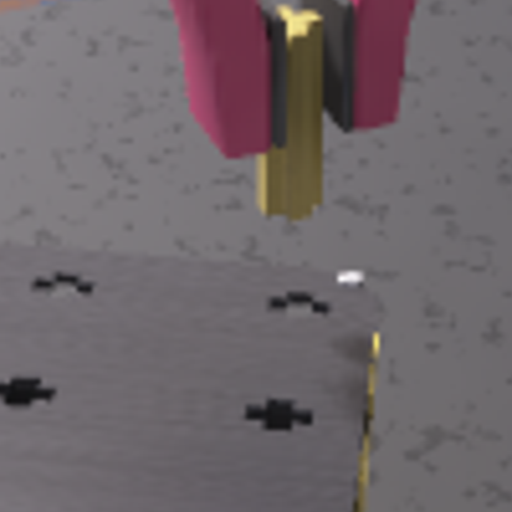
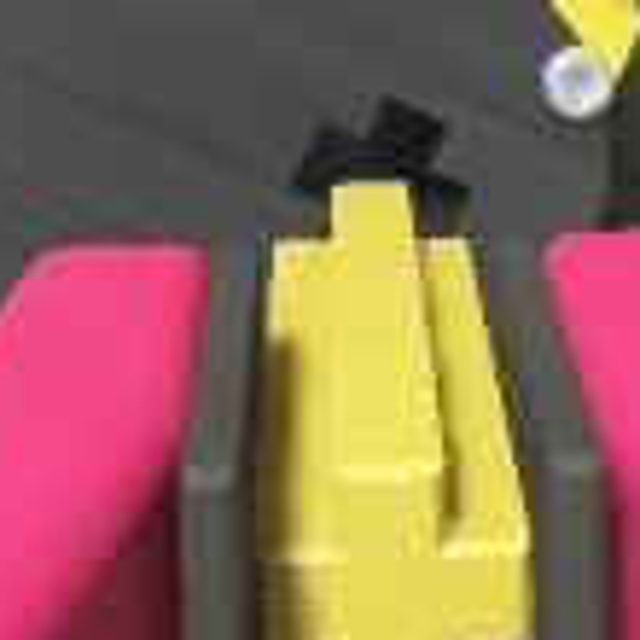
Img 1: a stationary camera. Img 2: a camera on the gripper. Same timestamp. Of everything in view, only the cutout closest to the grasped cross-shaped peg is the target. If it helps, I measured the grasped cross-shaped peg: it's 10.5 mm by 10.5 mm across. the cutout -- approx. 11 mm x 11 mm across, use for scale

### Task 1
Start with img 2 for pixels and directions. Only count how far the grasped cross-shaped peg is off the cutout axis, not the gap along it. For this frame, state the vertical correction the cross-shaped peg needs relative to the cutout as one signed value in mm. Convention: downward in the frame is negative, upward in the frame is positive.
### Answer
+1.2 mm
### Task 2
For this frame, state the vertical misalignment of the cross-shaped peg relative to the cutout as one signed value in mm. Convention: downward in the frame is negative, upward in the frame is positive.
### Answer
-1.2 mm
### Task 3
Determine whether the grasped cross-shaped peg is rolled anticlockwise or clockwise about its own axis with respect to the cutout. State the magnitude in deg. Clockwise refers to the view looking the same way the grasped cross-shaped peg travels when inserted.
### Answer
anticlockwise, 27 deg
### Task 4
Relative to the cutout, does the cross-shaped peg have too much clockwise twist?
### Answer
No.
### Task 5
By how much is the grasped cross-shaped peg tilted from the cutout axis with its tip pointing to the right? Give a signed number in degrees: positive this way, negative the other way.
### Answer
6
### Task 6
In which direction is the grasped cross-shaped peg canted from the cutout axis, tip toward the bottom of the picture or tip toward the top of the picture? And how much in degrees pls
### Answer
up, 7 deg
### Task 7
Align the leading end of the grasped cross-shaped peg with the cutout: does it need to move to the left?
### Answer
no
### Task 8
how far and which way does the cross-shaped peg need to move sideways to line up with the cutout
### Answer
3.7 mm right
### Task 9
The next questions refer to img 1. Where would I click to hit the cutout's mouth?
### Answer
[299, 305]
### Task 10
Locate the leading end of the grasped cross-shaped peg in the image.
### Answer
[289, 206]
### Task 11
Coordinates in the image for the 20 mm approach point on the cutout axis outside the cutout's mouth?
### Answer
[306, 205]
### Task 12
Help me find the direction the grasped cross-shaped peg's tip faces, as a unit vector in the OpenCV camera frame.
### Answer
[0.06, 0.80, 0.59]
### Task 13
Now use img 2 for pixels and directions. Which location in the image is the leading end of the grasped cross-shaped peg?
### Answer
[370, 274]
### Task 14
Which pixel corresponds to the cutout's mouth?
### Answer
[383, 191]
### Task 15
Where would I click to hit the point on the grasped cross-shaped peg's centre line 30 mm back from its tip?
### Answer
[387, 515]
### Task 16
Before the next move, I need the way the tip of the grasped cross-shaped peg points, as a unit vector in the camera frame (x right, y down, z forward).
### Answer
[-0.01, -0.09, 1.00]
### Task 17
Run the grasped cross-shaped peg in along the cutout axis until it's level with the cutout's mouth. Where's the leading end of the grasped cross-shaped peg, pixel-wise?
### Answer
[328, 211]
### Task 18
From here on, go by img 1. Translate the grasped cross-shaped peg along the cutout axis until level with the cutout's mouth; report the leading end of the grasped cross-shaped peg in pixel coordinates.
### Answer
[283, 310]
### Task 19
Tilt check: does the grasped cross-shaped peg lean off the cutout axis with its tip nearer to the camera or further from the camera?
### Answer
further
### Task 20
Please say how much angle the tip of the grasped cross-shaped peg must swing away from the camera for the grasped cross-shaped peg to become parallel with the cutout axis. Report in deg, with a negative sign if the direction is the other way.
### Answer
-9
